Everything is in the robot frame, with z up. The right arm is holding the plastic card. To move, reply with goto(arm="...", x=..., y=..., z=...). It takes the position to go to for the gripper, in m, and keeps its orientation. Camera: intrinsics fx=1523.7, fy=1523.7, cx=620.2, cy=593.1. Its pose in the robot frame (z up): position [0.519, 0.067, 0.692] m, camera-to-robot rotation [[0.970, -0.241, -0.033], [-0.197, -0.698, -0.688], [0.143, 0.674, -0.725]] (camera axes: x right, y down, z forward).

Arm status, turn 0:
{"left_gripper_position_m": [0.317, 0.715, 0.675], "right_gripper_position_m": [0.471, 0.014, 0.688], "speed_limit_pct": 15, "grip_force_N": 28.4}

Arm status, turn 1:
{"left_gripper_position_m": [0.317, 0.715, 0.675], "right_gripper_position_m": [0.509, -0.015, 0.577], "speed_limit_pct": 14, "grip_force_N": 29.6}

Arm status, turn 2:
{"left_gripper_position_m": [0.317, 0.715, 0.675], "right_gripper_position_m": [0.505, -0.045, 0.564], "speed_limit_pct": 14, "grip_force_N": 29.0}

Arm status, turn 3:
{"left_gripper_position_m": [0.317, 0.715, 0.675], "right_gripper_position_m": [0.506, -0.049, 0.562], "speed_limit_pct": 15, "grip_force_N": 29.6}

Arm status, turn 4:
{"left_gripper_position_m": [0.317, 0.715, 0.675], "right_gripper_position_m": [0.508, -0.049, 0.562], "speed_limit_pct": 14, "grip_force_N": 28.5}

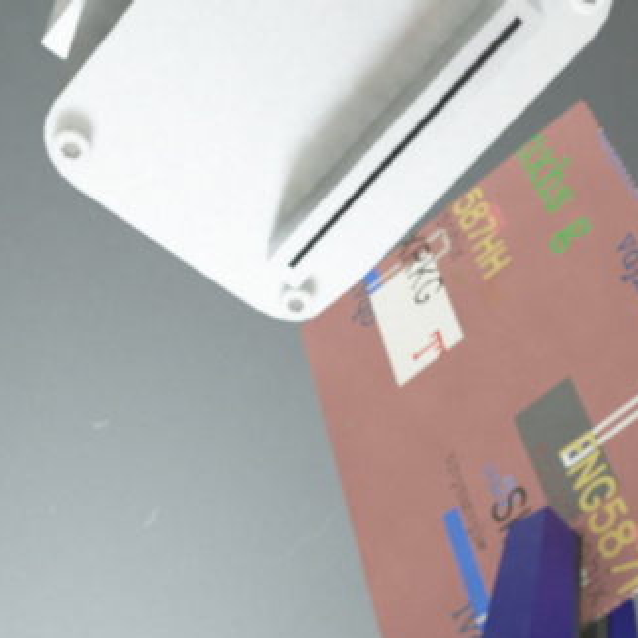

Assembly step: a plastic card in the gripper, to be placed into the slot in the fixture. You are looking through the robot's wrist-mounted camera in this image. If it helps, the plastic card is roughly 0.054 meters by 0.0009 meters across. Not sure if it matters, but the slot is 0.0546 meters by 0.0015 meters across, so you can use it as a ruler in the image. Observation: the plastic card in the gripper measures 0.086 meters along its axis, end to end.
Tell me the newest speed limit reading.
14%
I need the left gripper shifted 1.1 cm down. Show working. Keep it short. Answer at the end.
Now at [0.317, 0.715, 0.675]
Move by [0.000, 0.000, -0.011]
x: 0.317 + 0.000 = 0.317
y: 0.715 + 0.000 = 0.715
z: 0.675 - 0.011 = 0.664
So: goto(arm="left", x=0.317, y=0.715, z=0.664)
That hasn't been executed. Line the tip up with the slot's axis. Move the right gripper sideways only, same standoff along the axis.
goto(arm="right", x=0.504, y=-0.045, z=0.562)
